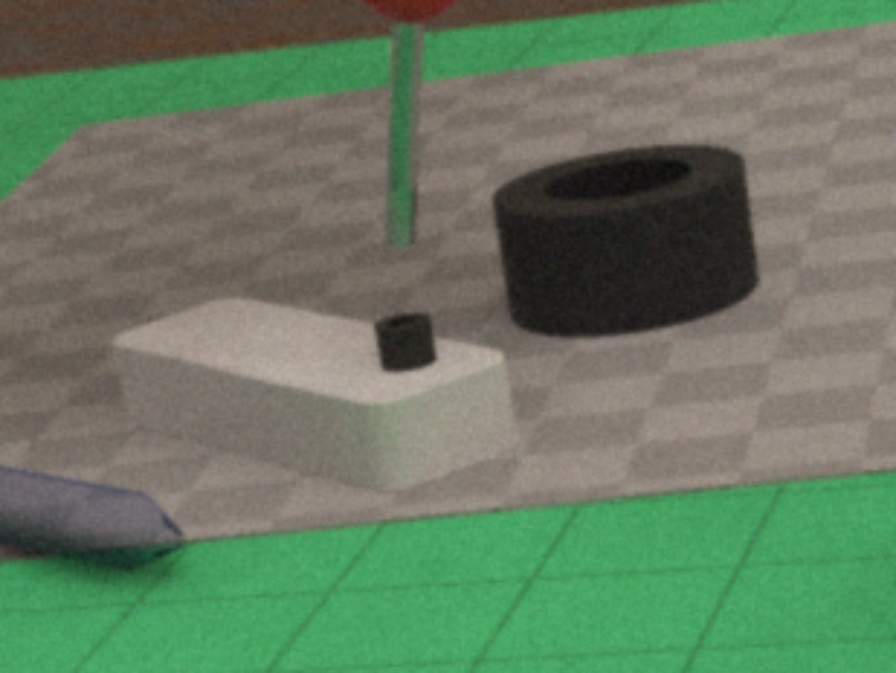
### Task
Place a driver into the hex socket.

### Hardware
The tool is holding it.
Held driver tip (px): (400, 243)
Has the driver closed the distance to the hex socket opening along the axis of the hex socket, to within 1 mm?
No
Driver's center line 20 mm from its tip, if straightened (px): (376, 105)
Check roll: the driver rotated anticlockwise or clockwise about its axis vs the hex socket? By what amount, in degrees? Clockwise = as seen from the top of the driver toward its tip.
Hard to tell from this view: probably between 22 degrees clockwise and 22 degrees anticlockwise. A closer look or another angle would help.
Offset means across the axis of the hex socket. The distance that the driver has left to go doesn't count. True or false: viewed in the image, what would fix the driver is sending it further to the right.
False
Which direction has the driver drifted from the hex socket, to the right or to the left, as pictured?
It has drifted to the right.
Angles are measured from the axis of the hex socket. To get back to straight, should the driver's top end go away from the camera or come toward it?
Away
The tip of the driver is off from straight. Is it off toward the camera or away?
away
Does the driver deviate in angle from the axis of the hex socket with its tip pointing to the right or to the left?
Left
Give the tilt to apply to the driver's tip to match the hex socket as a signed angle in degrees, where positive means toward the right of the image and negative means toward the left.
+10°
